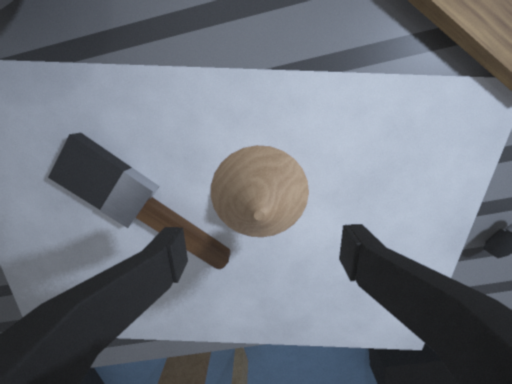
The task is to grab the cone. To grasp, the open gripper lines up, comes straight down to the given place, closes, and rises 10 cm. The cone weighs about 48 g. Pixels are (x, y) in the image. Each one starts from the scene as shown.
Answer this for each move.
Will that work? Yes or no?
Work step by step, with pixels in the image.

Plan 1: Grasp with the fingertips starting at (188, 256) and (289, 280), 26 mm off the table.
Way in: clear.
Between the pads: nothing. They close 30 mm to the side of it.
Answer: No

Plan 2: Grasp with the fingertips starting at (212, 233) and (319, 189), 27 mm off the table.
Way in: clear.
The fingers overlap it by 13 mm from their tips.
They meet a corner or a slope.
That's too steep for friction to hold.
Answer: No
